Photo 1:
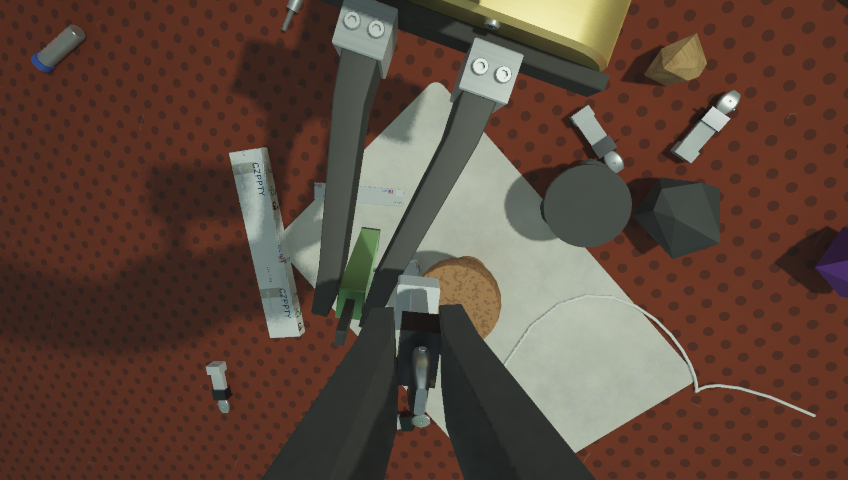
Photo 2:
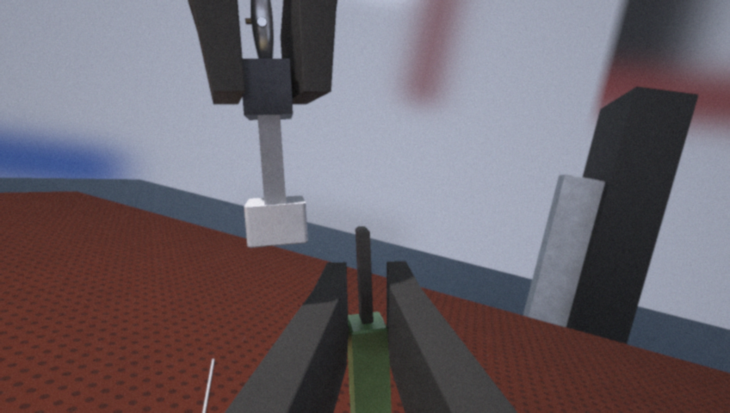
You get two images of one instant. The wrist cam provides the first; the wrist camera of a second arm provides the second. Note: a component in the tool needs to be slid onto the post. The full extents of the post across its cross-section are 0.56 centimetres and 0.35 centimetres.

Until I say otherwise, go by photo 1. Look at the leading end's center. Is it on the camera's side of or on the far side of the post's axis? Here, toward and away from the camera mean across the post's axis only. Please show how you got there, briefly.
Photo 1: leading end at (416, 297), post at (339, 339)
Photo 2: leading end at (278, 238), post at (362, 227)
Let g be the gap along the axis, d the offset away from photo 1's camera, and s the offset to the right in photo 1
s ≈ 22.8 mm
In photo 1 it looks -18.7 mm out along the axis: 0.48 g + 0.87 d - 0.13 s = -18.7
In photo 2 it looks -1.7 mm out along the axis: 0.98 g + 0.2 d - 0.03 s = -1.7
Solving: g = 3.0 mm, d = -19.7 mm
=> Camera's side
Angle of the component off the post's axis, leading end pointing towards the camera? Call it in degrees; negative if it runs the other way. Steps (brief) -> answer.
If it were straight, the component would be seen about 23° from end-on
It's seen about 23° from end-on
Its tail end leans 23 - 23 = 0°
=> 0
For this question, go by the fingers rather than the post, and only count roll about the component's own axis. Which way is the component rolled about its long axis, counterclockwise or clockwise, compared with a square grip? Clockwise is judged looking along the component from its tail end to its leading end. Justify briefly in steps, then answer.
Across its leading end, its midline runs from (396, 295) to (435, 299)
Square in the fingers, that would run from (396, 298) to (436, 297)
So it's rolled about 9° clockwise
=> Clockwise
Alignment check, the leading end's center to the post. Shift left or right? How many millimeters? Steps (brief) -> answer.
Leading end at (416, 297), post at (339, 339)
Gap along the axis ≈ 3.0 mm
Pushed straight on, it lands at (415, 294)
Its miss has a component of 68.7 px right
Scale that way ≈ 3.01 px/mm
Offset = 68.7 / 3.01 = 22.8 mm
=> 22.8 mm left
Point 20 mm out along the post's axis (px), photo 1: (330, 371)
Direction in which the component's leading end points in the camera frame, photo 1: [-0.03, -0.27, 0.96]
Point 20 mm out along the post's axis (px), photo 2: (359, 158)
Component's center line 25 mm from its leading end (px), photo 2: (270, 129)
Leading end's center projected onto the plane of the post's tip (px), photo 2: (279, 250)
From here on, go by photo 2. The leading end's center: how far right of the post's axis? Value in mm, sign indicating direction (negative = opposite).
-21.8
